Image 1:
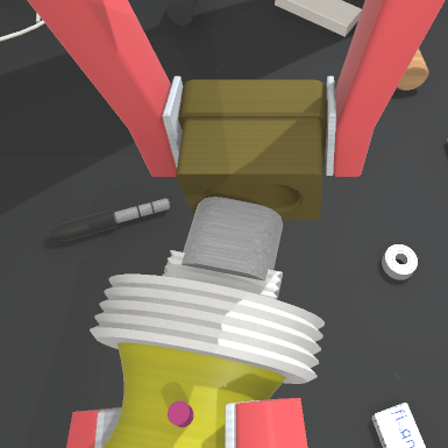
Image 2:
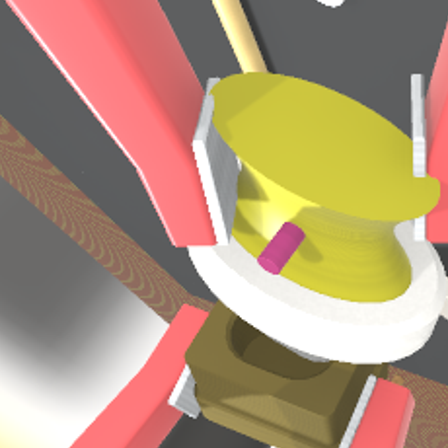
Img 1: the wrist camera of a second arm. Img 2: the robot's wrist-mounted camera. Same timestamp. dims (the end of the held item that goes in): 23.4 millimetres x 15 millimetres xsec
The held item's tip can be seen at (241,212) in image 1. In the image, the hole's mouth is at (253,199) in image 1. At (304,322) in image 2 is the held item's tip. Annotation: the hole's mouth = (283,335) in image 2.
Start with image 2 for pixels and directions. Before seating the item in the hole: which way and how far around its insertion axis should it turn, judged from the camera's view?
counterclockwise 6°
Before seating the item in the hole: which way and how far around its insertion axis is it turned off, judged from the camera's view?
clockwise 6°
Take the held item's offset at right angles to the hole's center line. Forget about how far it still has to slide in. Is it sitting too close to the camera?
No
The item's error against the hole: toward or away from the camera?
Away
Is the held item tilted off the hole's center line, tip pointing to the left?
yes
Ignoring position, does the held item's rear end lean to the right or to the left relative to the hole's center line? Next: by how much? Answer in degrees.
right, 7°
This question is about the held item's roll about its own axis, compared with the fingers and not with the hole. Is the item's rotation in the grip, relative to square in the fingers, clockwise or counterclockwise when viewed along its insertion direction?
Clockwise
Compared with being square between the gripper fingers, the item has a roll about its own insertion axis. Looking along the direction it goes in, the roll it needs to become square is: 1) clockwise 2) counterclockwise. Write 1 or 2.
2
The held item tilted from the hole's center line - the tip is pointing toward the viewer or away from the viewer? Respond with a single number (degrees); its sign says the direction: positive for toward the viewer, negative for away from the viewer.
-7
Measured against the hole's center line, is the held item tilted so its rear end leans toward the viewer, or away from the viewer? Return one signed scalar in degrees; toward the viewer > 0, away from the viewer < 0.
7
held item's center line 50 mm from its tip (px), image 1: (187,416)
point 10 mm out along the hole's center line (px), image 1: (251,234)
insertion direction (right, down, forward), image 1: [0.00, -0.87, 0.50]
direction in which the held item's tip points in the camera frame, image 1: [0.17, -0.84, 0.51]
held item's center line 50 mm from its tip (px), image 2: (317,200)
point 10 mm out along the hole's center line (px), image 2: (277,312)
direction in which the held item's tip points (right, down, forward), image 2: [-0.14, 0.50, 0.85]
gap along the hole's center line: 0.22 cm
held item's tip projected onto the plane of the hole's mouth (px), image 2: (305,327)
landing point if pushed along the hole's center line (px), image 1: (241,205)
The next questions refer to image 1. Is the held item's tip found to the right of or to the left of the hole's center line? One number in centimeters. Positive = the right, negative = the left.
-0.30
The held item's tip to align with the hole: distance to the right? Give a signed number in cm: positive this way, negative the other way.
0.30
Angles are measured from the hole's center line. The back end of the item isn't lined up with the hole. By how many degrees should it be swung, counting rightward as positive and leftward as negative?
+10°
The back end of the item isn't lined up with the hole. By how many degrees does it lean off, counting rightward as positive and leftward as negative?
-10°
